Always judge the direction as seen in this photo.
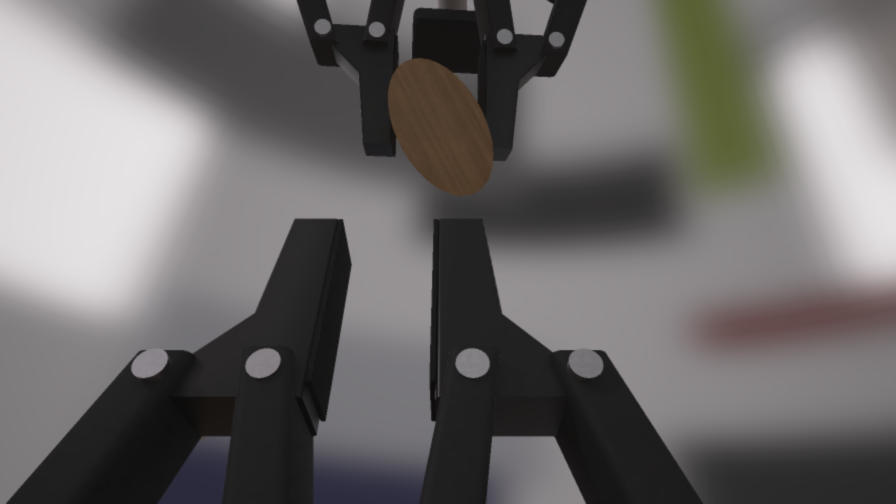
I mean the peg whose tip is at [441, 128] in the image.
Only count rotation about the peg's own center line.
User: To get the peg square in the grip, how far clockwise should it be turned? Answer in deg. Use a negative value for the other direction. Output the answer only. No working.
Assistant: 32

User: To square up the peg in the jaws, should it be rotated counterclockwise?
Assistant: no
